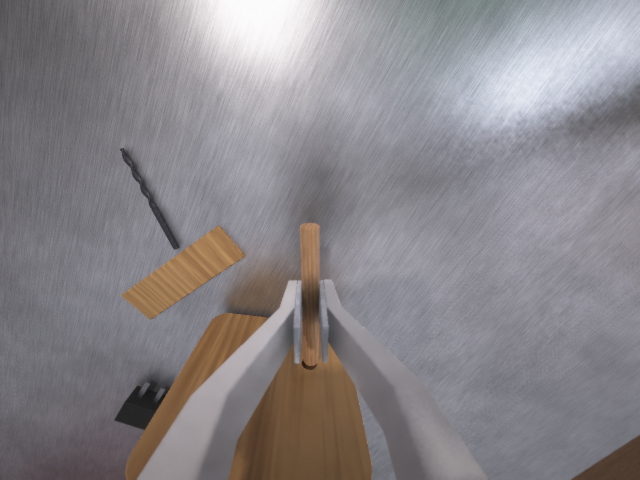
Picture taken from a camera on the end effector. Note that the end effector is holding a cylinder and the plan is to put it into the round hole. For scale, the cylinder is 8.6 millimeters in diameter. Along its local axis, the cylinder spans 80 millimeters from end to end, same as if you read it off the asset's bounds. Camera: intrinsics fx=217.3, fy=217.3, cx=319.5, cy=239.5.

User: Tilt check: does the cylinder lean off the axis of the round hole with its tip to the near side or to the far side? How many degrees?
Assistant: far side, 3°
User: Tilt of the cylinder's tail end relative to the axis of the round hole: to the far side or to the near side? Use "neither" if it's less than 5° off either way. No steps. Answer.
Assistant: neither
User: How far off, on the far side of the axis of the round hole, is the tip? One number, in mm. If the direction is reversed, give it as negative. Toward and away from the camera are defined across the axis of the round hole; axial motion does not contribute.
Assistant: -2
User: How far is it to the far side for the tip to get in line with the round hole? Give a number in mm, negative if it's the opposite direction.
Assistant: 2
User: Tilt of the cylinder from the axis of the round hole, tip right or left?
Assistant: right
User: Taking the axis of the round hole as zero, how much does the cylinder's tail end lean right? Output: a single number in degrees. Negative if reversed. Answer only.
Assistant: -10
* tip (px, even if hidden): (311,360)
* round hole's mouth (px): (309,362)
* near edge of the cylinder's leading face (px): (309,365)
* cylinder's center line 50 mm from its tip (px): (310,284)
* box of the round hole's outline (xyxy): [301, 355, 316, 369]
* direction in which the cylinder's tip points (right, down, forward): [-0.01, 0.93, 0.36]
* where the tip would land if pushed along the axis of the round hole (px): (309,365)
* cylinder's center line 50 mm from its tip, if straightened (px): (328,284)
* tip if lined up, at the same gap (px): (310,356)
